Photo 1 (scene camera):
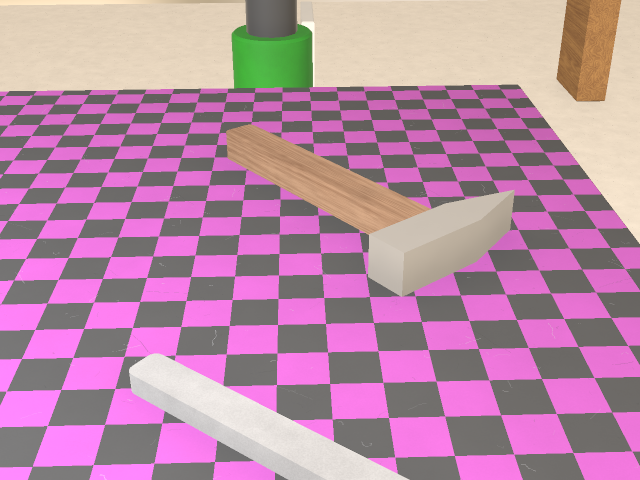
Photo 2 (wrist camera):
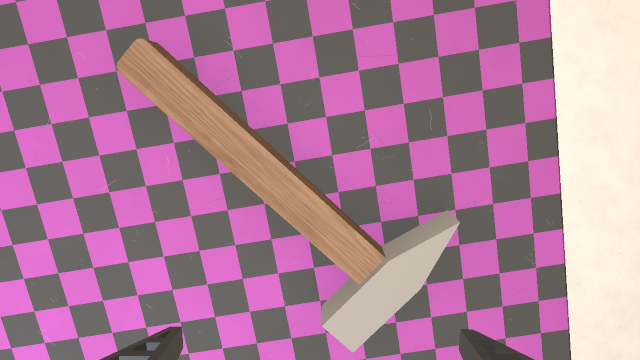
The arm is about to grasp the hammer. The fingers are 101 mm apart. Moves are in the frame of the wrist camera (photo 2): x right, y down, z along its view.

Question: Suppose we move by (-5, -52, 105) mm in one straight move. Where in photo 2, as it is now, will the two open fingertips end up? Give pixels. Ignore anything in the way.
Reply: (227, 188) and (396, 189)

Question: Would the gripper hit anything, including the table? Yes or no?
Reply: No

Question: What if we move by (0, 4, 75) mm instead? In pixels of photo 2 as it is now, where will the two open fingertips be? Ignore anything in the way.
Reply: (226, 295) and (415, 297)

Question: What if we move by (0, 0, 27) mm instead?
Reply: (202, 315) and (439, 317)
